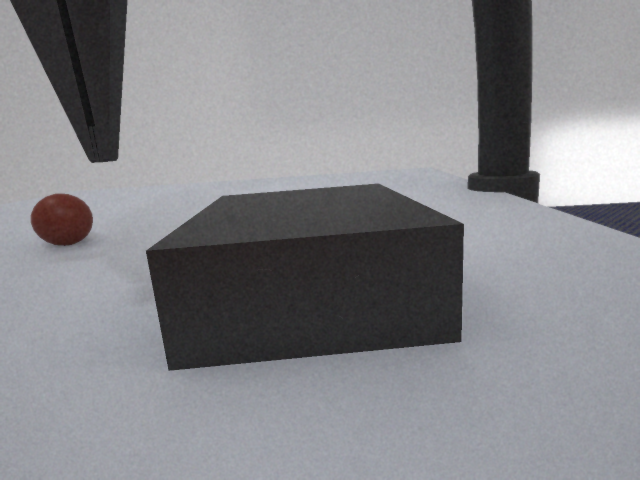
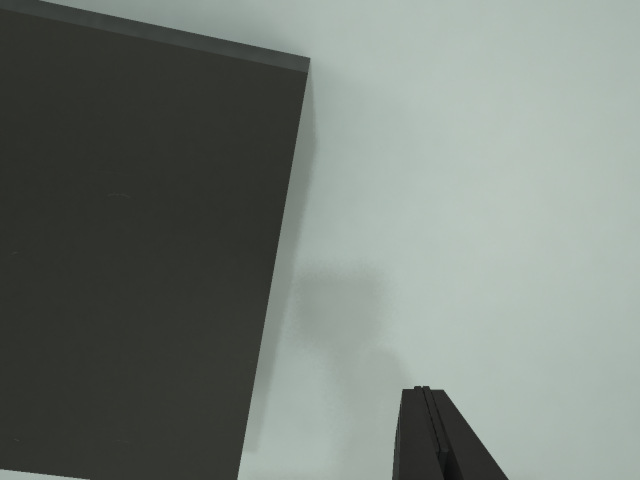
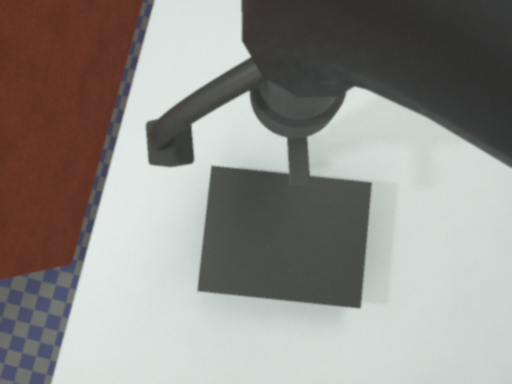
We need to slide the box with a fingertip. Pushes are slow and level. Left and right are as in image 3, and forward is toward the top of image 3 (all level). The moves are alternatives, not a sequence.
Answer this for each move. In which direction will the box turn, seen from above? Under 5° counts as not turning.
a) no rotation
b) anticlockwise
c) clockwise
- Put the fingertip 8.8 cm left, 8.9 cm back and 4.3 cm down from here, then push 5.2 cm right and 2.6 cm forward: c
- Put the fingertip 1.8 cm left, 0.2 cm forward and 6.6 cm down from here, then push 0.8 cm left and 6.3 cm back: b
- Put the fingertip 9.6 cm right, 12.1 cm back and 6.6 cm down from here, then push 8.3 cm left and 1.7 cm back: c
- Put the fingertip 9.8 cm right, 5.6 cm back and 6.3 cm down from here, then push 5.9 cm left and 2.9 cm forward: b
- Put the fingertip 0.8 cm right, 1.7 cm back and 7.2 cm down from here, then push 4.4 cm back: a
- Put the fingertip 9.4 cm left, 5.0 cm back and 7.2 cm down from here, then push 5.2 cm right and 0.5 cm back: c
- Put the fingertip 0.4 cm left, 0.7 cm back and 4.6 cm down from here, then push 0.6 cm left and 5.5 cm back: b
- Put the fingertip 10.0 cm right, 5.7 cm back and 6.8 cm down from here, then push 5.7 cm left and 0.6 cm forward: b
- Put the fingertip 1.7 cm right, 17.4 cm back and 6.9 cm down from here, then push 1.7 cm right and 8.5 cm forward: b
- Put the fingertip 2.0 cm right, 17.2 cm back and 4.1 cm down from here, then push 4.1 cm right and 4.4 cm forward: b
